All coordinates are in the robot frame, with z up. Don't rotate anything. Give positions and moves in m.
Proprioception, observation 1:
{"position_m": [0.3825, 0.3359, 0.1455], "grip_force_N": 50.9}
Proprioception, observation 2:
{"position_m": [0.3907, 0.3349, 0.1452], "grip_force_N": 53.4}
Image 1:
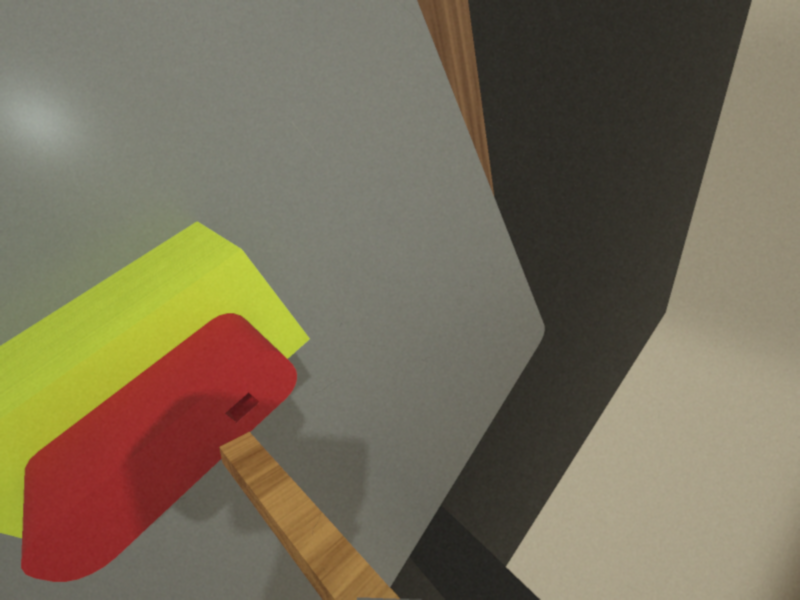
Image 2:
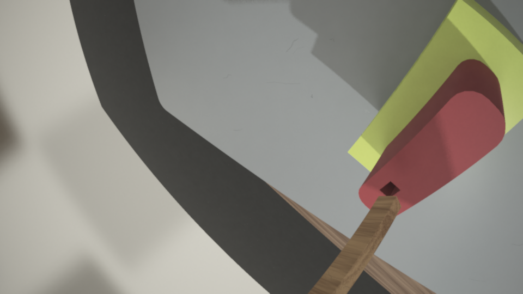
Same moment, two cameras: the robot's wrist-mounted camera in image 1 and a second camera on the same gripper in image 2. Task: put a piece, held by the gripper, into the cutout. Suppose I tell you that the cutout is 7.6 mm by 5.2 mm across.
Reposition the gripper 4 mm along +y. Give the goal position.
[0.3907, 0.3389, 0.1452]
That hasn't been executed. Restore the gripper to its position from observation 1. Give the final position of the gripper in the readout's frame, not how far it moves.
[0.3825, 0.3359, 0.1455]
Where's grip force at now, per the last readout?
53.4 N
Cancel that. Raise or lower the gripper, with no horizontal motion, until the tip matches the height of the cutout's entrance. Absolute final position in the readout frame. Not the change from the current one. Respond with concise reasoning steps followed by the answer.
Now at [0.3907, 0.3349, 0.1452]
Move by [0.0000, 0.0000, -0.0098]
x: 0.3907 + 0.0000 = 0.3907
y: 0.3349 + 0.0000 = 0.3349
z: 0.1452 - 0.0098 = 0.1354
=> [0.3907, 0.3349, 0.1354]
